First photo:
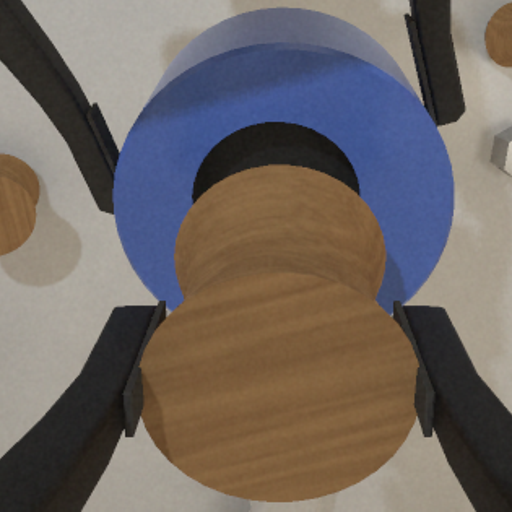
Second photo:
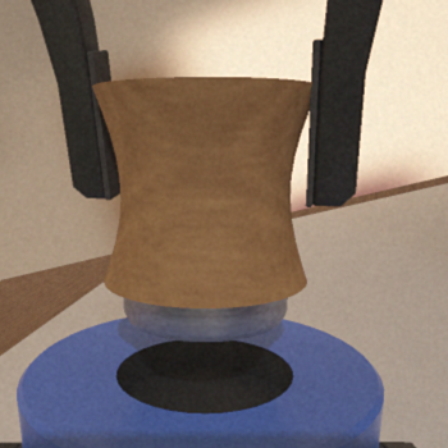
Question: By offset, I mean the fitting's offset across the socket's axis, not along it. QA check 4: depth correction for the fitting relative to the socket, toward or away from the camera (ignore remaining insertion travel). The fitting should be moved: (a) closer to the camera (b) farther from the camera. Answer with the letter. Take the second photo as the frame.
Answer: a
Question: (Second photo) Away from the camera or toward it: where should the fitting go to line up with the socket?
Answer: Toward it
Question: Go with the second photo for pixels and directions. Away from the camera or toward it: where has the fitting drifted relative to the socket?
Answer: Away from it
